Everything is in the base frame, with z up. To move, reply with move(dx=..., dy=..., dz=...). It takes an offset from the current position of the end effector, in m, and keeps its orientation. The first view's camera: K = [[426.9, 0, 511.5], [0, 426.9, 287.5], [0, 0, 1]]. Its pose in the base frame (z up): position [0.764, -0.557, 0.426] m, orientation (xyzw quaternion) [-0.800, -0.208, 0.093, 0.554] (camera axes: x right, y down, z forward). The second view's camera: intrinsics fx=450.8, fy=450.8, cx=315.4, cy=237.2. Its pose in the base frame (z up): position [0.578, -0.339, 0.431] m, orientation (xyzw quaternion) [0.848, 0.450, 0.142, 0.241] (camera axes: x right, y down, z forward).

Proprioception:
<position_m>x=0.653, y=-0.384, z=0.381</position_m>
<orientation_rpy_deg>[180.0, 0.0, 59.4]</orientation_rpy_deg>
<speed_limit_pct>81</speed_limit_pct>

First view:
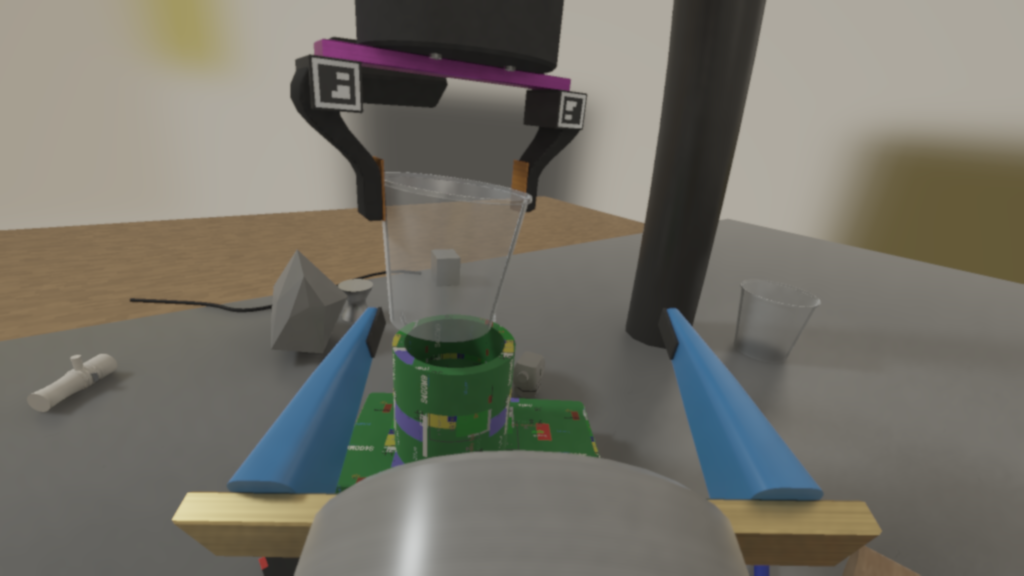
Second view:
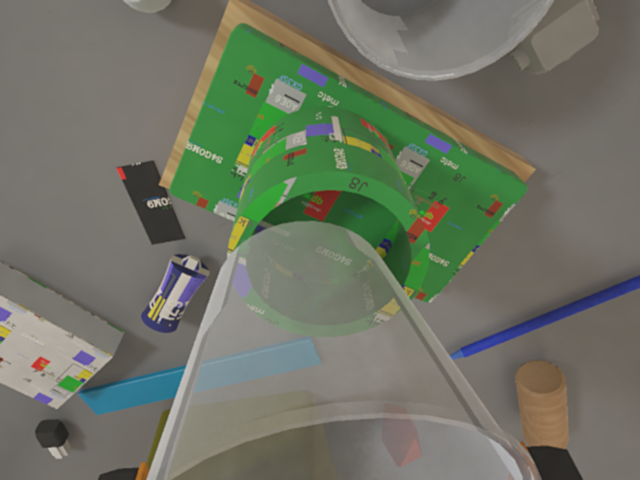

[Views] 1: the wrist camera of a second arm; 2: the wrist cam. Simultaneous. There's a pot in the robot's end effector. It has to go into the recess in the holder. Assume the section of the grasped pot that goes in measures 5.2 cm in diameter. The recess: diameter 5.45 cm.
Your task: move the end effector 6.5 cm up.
move(dx=0.000, dy=0.000, dz=0.065)

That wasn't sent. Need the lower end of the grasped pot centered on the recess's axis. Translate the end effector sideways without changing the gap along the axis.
move(dx=0.004, dy=0.008, dz=0.000)
